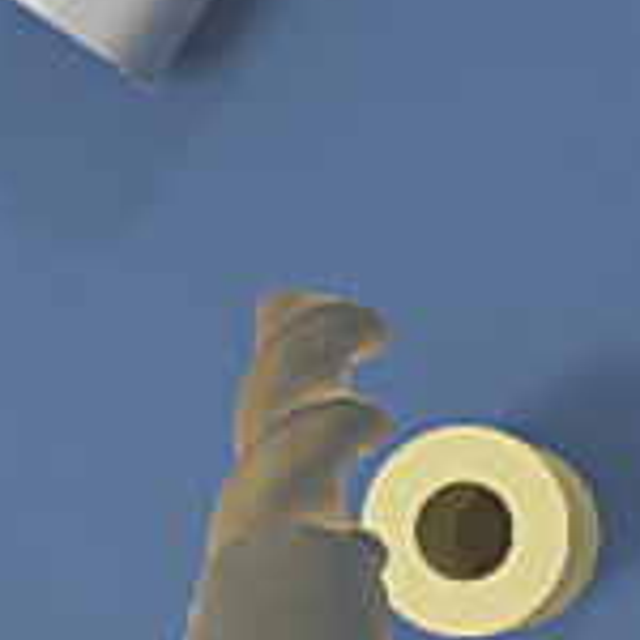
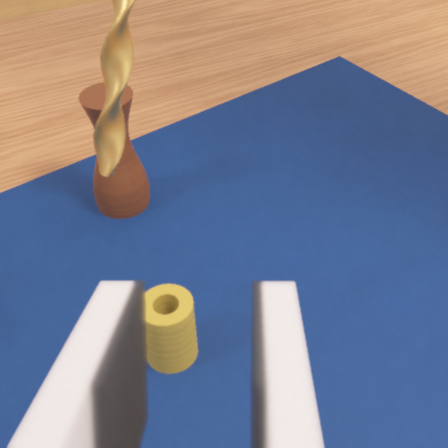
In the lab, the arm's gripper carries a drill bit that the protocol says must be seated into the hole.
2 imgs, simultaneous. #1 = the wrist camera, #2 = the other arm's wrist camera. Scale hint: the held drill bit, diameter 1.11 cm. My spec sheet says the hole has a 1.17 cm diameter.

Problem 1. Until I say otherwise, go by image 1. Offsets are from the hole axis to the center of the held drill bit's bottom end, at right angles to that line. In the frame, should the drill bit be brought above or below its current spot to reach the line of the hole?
Below

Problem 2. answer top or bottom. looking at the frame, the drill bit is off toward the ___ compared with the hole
top

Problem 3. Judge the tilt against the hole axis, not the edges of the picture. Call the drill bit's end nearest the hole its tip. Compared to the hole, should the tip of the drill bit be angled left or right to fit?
Right.

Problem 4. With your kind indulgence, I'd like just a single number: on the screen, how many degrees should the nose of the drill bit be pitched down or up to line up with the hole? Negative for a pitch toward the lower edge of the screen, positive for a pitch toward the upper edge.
-19°

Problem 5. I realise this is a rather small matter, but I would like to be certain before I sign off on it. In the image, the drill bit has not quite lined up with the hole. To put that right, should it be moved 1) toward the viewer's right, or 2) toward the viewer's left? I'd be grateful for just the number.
2

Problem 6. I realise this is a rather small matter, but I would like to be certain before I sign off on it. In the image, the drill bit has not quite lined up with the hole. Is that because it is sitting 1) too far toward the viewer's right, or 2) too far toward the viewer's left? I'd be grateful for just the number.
1
